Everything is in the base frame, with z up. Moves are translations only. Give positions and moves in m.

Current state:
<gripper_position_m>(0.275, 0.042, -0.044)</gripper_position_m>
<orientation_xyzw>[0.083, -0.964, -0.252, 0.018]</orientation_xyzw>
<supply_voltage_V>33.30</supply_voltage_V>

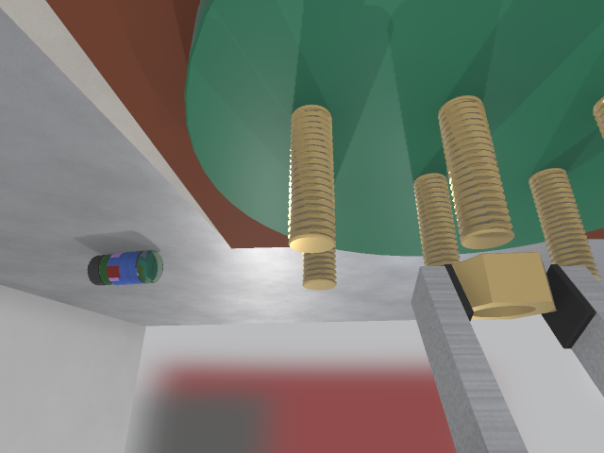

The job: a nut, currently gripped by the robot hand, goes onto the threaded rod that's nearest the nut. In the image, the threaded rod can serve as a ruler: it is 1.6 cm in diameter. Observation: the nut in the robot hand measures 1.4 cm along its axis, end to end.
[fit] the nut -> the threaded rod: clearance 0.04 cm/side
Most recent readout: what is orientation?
[0.083, -0.964, -0.252, 0.018]
